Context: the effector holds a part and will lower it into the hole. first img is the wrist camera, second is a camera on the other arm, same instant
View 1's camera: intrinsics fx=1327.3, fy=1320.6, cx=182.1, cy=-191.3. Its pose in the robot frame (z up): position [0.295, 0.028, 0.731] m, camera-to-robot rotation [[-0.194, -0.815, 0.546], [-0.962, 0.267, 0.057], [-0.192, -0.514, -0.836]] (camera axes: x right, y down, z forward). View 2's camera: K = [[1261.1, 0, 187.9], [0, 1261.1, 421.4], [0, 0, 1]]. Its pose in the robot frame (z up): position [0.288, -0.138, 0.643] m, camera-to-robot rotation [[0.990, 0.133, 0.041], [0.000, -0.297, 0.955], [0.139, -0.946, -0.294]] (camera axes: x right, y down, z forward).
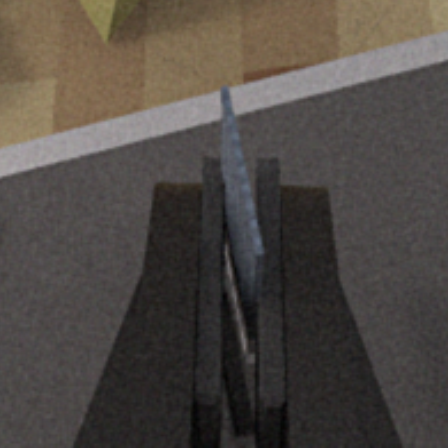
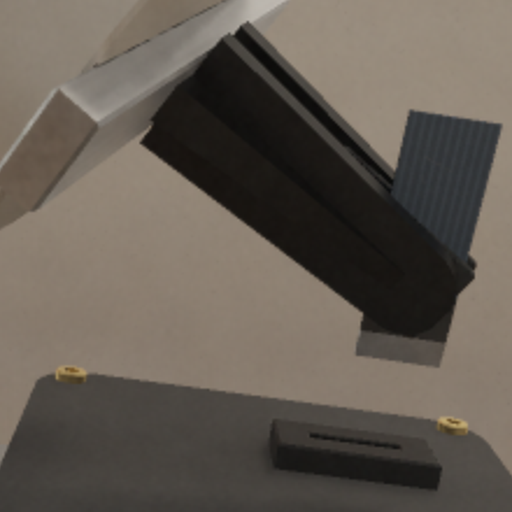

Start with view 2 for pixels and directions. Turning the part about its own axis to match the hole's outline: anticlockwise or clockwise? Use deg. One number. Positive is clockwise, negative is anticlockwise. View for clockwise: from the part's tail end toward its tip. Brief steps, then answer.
Across its tip, its midline runs from (354, 353) to (439, 366)
Matched to the hole, that would run from (354, 354) to (438, 366)
So it's rolled about 1° clockwise
Answer: -1
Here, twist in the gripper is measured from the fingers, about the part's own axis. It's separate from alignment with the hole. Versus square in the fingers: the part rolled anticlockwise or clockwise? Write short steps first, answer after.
Across its tip, its midline runs from (354, 353) to (439, 366)
Square in the fingers, that would run from (354, 350) to (439, 370)
So it's rolled about 12° anticlockwise
Answer: anticlockwise
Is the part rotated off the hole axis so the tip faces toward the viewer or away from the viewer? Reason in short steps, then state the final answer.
If it were straight, the part would be seen about 77° from end-on
It's seen about 68° from end-on
Its tail end leans 77 - 68 = 9° toward the viewer, so its tip points away from the viewer
Answer: away
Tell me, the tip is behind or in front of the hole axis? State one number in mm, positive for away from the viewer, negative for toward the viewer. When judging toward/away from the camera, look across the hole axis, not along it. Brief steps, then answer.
View 2: tip at (396, 360), hole at (355, 440)
View 1: tip at (238, 293), hole at (230, 362)
Let g be the gap along the axis, d the offset away from view 2's camera, and s the offset to the right in view 2
s ≈ 3.8 mm
In view 2 it looks 12.8 mm out along the axis: 0.96 g + 0.29 d = 12.8
In view 1 it looks 4.9 mm across the axis (right is positive): -0.7 d + 0.71 s = 4.9
Solving: g = 14.3 mm, d = -3.1 mm
Answer: -3.1
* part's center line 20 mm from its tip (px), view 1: (239, 232)
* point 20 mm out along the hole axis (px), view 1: (194, 326)
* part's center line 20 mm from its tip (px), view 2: (428, 231)
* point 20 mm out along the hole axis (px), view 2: (379, 314)
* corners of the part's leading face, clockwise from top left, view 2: (354, 352), (438, 365), (439, 368), (354, 355)
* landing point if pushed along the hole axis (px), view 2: (378, 451)
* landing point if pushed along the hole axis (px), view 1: (259, 322)
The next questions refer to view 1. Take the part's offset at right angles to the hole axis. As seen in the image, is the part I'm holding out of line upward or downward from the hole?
upward
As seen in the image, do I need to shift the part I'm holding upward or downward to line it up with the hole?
downward
